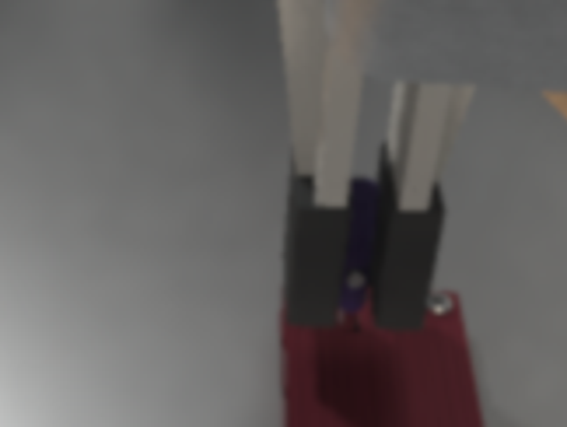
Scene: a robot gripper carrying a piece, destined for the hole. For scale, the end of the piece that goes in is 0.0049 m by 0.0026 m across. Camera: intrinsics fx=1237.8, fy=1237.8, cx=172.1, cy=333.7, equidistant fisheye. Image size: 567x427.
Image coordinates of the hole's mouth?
(351, 323)
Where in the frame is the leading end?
(346, 322)
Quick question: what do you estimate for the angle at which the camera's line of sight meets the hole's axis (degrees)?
48.9°
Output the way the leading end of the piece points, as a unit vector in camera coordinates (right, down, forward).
[0.01, 0.70, 0.71]
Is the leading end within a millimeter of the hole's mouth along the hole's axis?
Yes
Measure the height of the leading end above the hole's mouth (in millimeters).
0.7 mm
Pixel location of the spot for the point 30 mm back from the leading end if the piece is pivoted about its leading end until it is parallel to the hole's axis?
(363, 200)
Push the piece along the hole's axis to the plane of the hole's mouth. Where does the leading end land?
(346, 325)
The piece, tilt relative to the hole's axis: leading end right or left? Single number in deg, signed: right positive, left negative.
1.0
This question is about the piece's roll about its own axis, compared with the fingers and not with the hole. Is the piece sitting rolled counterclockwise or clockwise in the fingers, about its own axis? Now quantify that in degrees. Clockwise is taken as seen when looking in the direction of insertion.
Unclear from this view: somewhere between 33.0° clockwise and 18.0° counterclockwise. I'd look again from closer, or from another side.
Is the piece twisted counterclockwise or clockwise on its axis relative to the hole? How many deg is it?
Unclear from this view: somewhere between 44.0° clockwise and 7.0° counterclockwise. I'd look again from closer, or from another side.
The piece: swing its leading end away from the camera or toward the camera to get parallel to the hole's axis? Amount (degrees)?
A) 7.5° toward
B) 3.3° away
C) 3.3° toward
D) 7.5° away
C
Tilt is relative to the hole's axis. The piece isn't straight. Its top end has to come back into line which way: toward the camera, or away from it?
away
